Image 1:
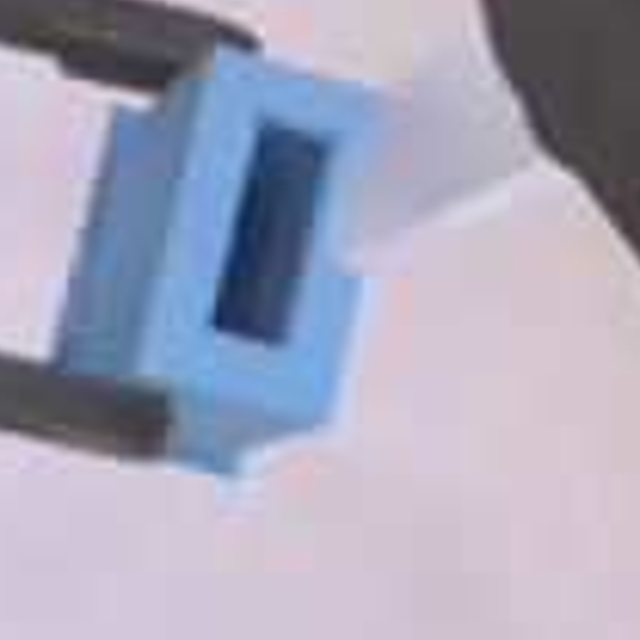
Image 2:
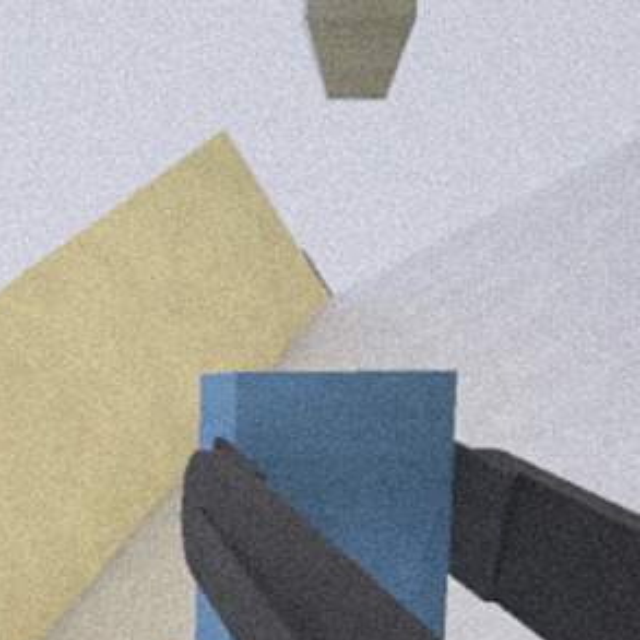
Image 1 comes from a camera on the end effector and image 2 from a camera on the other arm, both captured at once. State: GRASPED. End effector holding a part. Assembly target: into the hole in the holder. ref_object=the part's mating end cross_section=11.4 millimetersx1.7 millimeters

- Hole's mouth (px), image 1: (272, 232)
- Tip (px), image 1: (345, 193)
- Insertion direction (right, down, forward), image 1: [-0.05, 0.21, 0.98]
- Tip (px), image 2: (355, 100)
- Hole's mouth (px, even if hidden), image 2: (322, 372)
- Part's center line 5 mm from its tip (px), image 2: (357, 50)
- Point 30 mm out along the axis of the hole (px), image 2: (331, 87)
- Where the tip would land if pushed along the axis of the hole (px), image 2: (346, 372)
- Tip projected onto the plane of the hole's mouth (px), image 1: (242, 253)

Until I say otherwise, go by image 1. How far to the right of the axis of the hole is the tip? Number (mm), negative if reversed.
-2.1

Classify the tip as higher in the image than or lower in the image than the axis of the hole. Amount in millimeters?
Lower, 1.5 mm

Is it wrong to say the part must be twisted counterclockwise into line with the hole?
No

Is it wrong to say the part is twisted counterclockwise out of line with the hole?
Yes
